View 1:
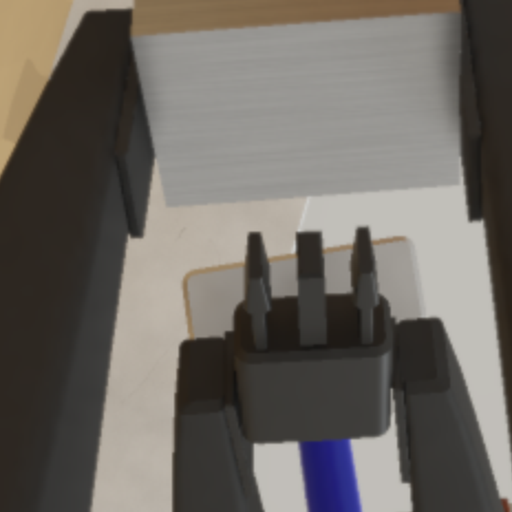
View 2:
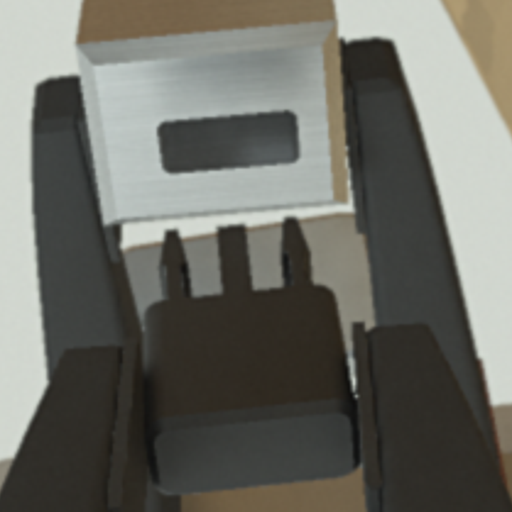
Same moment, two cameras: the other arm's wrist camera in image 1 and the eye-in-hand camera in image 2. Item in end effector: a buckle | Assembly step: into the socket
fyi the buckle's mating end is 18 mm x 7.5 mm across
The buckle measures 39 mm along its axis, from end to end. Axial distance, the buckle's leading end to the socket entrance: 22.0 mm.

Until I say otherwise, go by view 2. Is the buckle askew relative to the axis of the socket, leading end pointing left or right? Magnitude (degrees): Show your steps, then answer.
Leading end at (233, 248)
30 mm back along its center line: (249, 398)
If it were straight, that would be at (237, 399)
The difference has a component of 11.7 px right
At about 9.37 px/mm, that's 11.7 / 9.37 = 1.2 mm
Its back end leans asin(1.2 / 30) = 2° that way, so its leading end points left
Final answer: left, 2°
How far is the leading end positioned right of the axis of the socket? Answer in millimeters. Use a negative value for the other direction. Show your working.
Leading end at (233, 248), socket at (229, 142)
Gap along the axis ≈ 22.0 mm
Pushed straight in, it lands at (231, 159)
Its miss has a component of 1.7 px right
Scale that way ≈ 7.53 px/mm
Offset = 1.7 / 7.53 = 0.2 mm
Final answer: 0.2
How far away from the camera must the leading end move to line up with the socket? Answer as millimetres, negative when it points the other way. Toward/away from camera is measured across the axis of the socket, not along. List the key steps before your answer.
Leading end at (233, 248), socket at (229, 142)
Gap along the axis ≈ 22.0 mm
Pushed straight in, it lands at (231, 159)
Its miss has a component of 17.1 px away from the camera
Scale that way ≈ 6.54 px/mm
Offset = 17.1 / 6.54 = 2.6 mm
Final answer: -2.6
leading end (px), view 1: (309, 252)
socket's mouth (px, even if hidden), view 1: (297, 126)
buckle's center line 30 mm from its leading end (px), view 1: (314, 377)
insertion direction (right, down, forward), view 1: [-0.05, -0.75, -0.66]
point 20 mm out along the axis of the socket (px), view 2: (230, 221)
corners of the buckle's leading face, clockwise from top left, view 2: (163, 229), (297, 215), (301, 266), (171, 280)
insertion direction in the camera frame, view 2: [-0.01, -0.54, 0.84]
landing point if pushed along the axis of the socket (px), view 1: (298, 143)
